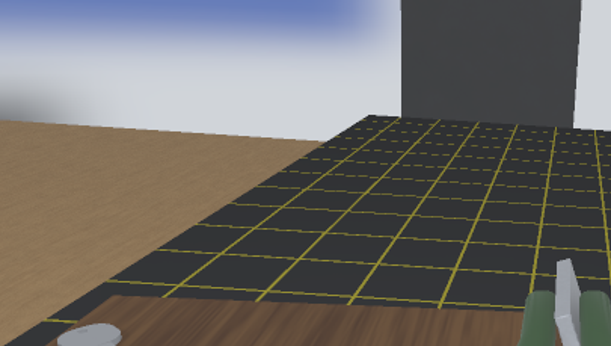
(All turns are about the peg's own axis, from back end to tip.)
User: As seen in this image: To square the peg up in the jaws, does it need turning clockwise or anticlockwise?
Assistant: Clockwise
